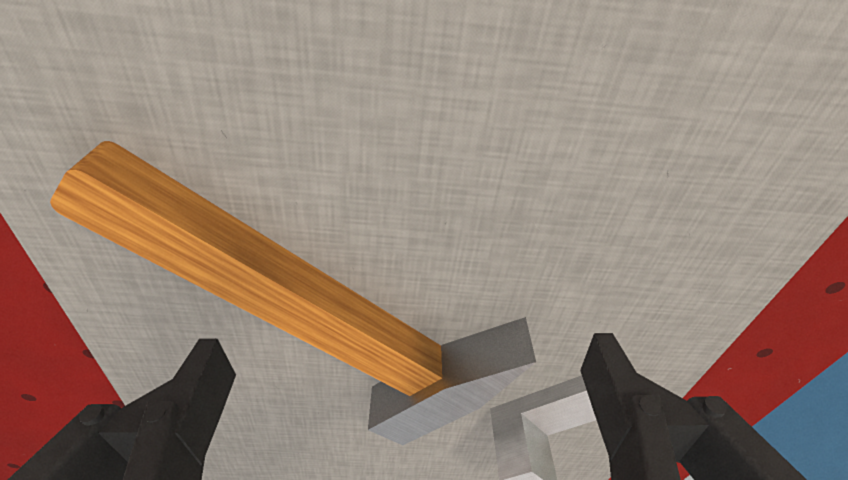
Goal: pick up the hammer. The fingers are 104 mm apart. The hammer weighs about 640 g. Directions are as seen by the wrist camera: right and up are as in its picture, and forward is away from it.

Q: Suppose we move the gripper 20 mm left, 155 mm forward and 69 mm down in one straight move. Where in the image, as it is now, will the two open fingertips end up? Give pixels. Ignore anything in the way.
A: (304, 399) and (465, 397)

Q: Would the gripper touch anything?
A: Yes

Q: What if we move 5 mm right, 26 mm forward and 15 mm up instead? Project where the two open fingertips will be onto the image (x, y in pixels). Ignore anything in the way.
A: (276, 293) and (574, 289)

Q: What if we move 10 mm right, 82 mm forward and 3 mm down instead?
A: (325, 318) and (543, 314)

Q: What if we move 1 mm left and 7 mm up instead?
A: (222, 334) and (581, 329)

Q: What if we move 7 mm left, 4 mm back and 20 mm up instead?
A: (197, 289) and (567, 284)
